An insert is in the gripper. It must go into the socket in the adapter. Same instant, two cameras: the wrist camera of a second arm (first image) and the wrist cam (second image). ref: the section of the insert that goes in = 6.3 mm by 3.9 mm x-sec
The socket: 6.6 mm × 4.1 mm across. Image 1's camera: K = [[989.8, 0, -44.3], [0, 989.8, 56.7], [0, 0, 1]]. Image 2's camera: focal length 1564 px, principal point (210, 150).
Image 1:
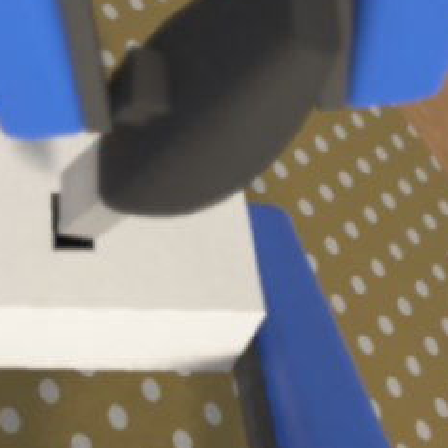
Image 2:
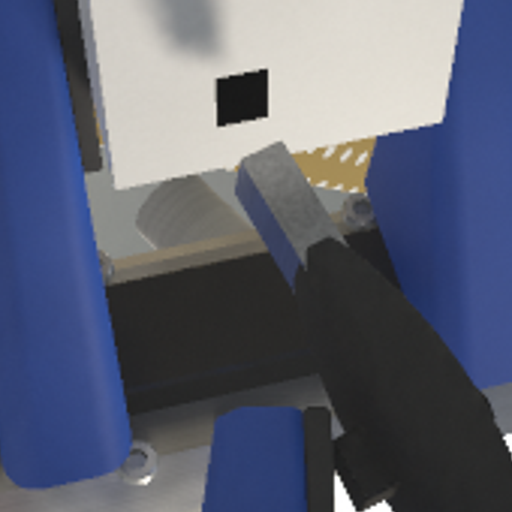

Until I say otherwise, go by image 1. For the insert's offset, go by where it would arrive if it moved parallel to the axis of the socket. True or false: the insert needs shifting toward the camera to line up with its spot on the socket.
False
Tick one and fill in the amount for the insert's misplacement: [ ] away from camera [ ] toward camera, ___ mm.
Toward camera, 1.5 mm
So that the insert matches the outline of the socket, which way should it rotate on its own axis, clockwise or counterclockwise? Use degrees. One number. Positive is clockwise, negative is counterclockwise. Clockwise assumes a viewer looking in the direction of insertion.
-2
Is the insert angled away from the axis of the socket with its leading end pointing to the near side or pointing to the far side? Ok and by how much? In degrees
6° to the far side
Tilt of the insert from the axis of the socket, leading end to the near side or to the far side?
Far side
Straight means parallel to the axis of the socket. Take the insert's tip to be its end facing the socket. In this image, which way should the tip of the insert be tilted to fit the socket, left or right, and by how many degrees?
Right, 17 degrees
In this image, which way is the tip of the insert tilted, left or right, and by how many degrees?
Left, 17 degrees
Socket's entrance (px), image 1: (72, 220)
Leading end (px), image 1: (77, 206)
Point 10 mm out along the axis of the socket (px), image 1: (82, 171)
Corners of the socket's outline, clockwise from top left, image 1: (51, 192), (90, 193), (94, 249), (54, 249)
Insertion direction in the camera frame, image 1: [0.00, 0.61, 0.80]
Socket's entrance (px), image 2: (242, 98)
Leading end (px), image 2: (257, 165)
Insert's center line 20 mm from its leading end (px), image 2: (384, 374)
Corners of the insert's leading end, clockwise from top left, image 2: (239, 158), (281, 138), (273, 172), (233, 191)
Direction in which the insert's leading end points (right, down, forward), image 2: [-0.48, -0.80, 0.36]
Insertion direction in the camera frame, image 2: [-0.23, -0.80, 0.55]
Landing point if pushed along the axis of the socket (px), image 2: (240, 109)
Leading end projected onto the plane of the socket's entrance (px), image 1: (71, 233)
